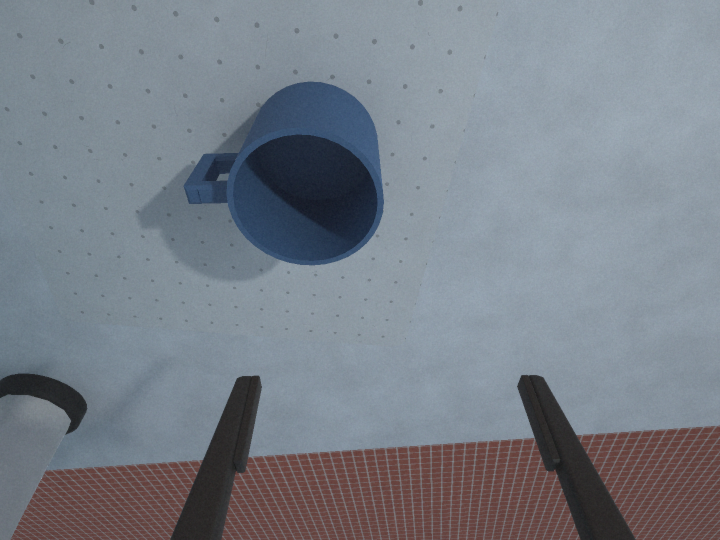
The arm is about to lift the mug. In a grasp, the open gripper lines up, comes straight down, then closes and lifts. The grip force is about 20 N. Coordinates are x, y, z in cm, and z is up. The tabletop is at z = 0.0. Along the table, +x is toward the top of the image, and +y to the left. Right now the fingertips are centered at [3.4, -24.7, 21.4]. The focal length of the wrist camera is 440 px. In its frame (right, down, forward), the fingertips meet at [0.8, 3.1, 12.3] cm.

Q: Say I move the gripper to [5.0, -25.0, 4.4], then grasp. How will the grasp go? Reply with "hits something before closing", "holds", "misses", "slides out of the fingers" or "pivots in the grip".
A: hits something before closing
